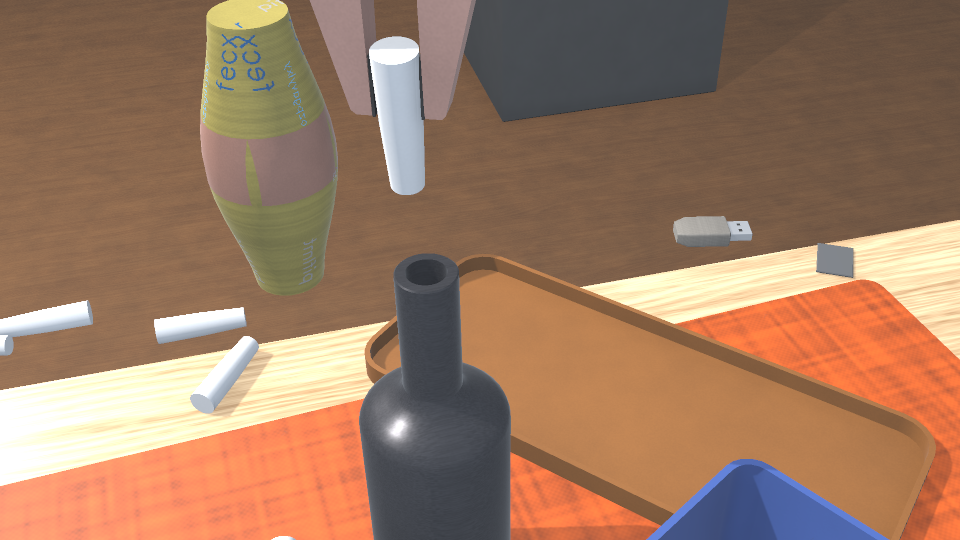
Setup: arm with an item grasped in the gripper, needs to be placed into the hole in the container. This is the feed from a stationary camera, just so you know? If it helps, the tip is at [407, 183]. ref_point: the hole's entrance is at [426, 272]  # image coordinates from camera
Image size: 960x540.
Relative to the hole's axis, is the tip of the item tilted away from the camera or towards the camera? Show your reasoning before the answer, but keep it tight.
If it were straight, the item would be seen about 57° from end-on
It's seen about 50° from end-on
Its upper end leans 57 - 50 = 7° towards the camera, so its tip points away from the camera
Answer: away
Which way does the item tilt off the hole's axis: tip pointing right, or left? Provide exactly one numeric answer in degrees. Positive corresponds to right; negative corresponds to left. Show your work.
Tip at [407, 183]
30 mm back along its center line: [398, 89]
If it were straight, that would be at [400, 80]
The difference has a component of 3.0 px left
At about 4.11 px/mm, that's 3.0 / 4.11 = 0.7 mm
Its upper end leans asin(0.7 / 30) = 1° that way, so its tip points right
Answer: 1
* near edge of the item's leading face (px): [408, 195]
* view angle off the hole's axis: 52°
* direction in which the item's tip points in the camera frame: [0.03, 0.70, 0.71]
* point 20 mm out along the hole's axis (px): [422, 213]
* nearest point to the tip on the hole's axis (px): [420, 184]
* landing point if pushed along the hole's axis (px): [414, 271]
